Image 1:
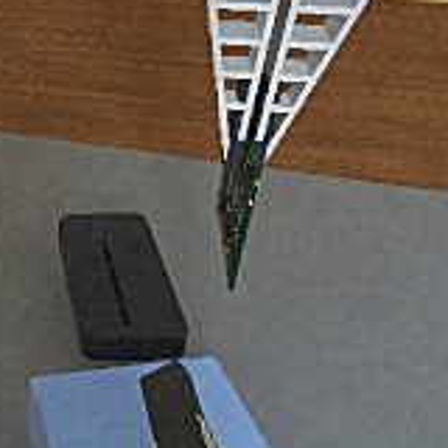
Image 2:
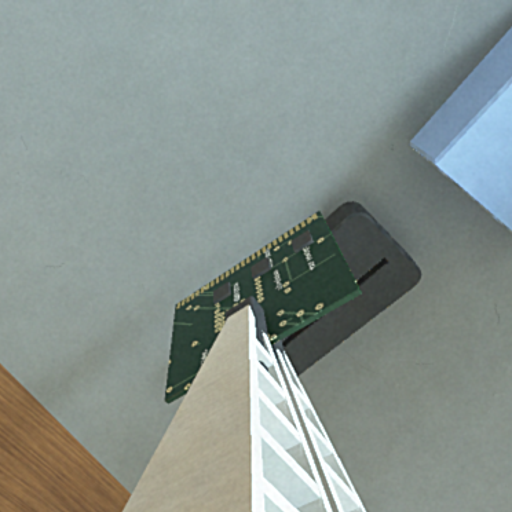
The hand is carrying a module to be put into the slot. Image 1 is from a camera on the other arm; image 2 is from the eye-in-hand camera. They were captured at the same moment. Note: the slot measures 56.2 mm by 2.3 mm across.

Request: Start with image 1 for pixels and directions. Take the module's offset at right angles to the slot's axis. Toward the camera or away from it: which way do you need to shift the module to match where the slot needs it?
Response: Toward

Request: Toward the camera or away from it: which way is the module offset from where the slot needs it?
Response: Away

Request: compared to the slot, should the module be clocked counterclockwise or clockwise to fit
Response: counterclockwise

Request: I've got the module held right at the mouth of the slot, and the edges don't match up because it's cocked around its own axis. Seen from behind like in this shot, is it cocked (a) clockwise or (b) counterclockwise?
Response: a

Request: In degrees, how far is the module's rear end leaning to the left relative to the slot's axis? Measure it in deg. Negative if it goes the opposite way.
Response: 0.1

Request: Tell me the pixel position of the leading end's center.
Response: (223, 246)

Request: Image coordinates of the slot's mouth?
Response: (114, 279)

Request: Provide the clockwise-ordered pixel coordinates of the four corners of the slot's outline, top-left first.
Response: (100, 239), (105, 239), (130, 325), (124, 325)

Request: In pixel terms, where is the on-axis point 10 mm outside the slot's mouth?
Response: (117, 259)

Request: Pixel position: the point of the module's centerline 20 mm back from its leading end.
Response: (233, 202)

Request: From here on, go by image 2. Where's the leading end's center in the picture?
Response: (244, 261)

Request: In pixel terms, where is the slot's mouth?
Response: (324, 310)

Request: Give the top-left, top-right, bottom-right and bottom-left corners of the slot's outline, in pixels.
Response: (268, 353), (384, 258), (387, 262), (272, 356)

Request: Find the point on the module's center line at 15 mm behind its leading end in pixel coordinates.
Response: (247, 284)

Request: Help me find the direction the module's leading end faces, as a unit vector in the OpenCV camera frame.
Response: [0.00, -0.56, 0.83]

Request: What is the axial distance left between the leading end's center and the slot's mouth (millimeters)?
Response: 13.9 mm

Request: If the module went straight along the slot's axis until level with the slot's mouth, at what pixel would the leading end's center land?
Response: (242, 243)

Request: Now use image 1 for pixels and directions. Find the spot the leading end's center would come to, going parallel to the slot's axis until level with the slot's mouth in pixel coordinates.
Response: (217, 275)
